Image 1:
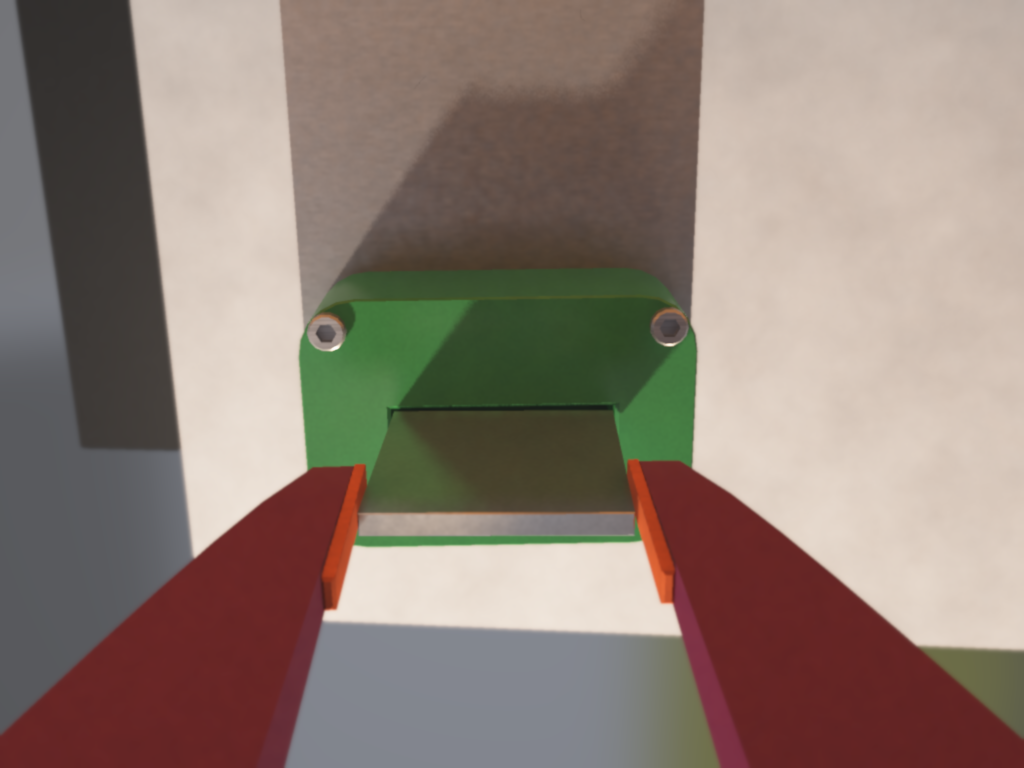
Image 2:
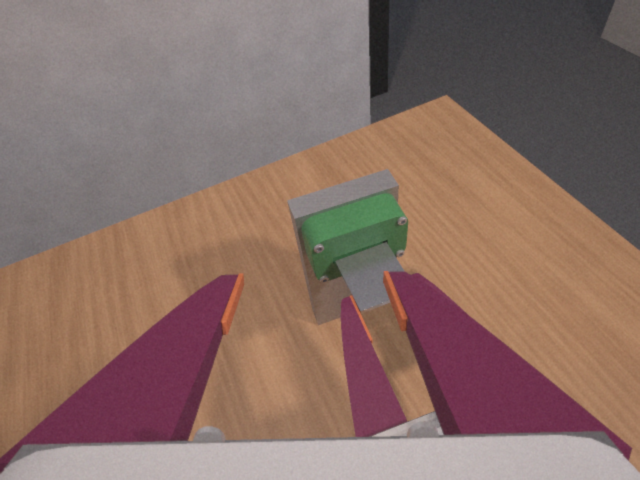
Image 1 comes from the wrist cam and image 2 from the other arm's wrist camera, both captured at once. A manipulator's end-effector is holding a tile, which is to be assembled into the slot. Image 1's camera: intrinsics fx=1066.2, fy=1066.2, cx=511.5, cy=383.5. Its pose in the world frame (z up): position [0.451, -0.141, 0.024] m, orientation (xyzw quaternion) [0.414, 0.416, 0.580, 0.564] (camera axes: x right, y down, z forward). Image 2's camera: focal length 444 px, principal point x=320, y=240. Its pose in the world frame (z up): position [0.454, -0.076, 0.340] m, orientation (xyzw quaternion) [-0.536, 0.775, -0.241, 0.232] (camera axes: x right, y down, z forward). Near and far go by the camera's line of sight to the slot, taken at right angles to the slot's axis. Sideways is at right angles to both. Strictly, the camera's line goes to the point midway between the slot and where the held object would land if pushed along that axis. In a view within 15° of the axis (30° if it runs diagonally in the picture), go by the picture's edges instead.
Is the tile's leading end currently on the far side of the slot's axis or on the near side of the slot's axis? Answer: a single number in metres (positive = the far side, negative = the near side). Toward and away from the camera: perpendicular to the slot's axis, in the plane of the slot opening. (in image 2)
0.0005
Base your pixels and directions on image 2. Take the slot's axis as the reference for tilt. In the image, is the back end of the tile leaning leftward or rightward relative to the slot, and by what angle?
Rightward, 2°
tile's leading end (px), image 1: x=503, y=419
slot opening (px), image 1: x=503, y=420
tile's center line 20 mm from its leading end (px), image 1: x=500, y=461
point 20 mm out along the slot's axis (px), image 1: x=504, y=462
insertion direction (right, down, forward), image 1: [-0.02, -0.31, 0.95]
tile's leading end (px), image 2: x=361, y=252
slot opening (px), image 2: x=360, y=251
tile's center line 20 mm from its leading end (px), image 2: x=373, y=274
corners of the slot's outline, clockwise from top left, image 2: x=333, y=258, x=387, y=240, x=387, y=244, x=333, y=262
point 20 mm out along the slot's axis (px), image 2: x=371, y=273
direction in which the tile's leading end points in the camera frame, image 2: [-0.35, -0.71, 0.61]
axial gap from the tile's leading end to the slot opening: 0.0009 m
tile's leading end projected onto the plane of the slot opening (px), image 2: x=360, y=251
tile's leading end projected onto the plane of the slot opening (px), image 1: x=503, y=418
